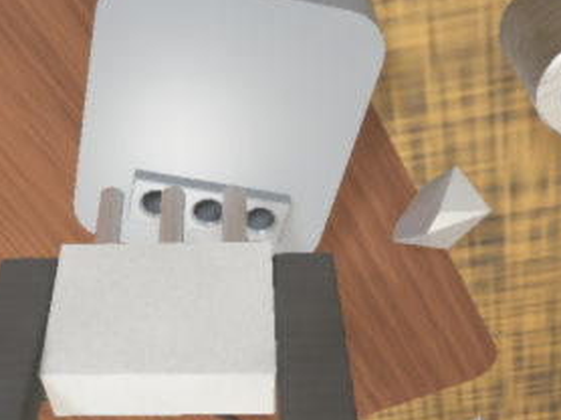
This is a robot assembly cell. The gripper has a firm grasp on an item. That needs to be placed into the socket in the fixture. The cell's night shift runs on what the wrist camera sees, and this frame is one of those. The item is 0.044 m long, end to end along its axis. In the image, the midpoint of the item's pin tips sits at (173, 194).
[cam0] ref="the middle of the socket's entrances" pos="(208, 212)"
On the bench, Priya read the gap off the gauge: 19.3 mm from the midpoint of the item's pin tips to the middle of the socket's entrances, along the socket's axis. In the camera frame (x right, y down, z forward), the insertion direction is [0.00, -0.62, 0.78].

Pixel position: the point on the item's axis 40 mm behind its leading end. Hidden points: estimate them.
(162, 372)
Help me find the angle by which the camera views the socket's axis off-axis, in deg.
38°
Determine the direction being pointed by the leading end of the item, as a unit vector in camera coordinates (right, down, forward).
[0.01, -0.76, 0.65]
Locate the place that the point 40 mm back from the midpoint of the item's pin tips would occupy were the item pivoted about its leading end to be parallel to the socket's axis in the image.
(160, 344)
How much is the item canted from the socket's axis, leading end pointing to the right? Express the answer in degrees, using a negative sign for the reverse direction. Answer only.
-1
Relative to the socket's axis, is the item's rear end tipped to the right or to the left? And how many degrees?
Right, 1°
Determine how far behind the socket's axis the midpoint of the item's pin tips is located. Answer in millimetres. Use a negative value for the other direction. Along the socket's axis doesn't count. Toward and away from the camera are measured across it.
-18.9
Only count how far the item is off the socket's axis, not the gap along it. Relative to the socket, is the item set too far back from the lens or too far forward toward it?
Too far forward toward the lens, 18.9 mm.
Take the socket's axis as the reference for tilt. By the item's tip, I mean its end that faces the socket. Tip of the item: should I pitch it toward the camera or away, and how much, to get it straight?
Away, 11°
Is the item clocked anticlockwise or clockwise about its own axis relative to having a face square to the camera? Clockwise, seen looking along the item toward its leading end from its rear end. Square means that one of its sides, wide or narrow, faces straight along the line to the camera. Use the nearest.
Anticlockwise
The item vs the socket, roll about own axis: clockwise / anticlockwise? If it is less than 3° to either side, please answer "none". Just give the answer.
Anticlockwise
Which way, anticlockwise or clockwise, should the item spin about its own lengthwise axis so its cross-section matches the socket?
Clockwise
